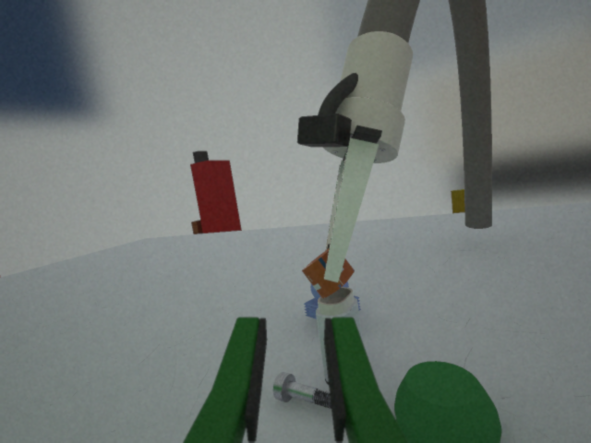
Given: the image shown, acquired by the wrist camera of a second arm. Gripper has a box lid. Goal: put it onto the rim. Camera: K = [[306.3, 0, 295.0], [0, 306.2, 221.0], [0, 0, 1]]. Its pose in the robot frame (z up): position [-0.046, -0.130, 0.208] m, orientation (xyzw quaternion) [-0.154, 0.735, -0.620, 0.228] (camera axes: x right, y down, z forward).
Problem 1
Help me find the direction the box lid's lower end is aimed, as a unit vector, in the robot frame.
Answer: [-0.51, -0.08, -0.86]
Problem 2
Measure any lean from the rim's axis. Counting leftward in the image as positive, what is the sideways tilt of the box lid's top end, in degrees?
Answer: 30°
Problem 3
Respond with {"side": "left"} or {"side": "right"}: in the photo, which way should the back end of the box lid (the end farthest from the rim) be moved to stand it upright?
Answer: {"side": "right"}
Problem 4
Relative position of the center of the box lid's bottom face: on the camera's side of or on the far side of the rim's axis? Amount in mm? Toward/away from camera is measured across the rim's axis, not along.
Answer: Can't tell exactly from this view: probably between 6.0 mm to the camera's side and 5.0 mm to the far side. A closer look or another angle would help.
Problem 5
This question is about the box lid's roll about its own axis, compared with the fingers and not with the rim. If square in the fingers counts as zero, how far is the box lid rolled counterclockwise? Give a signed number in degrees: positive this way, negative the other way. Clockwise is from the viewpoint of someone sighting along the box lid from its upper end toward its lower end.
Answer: -31
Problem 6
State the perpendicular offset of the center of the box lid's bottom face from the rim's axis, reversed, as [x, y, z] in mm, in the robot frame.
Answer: [4.9, 0.3, 0.0]
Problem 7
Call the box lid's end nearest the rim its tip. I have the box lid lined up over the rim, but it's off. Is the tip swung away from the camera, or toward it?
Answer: Toward the camera.
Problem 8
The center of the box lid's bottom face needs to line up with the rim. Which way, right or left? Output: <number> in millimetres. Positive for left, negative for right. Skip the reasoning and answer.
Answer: 4.5
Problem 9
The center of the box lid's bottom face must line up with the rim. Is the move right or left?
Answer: left
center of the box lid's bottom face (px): (338, 284)
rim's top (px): (335, 295)
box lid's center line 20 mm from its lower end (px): (325, 266)
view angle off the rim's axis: 68°
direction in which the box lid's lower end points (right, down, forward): [0.60, 0.80, -0.09]
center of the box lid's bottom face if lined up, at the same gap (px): (333, 283)
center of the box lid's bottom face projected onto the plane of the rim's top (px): (340, 295)
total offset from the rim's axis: 4.9 mm
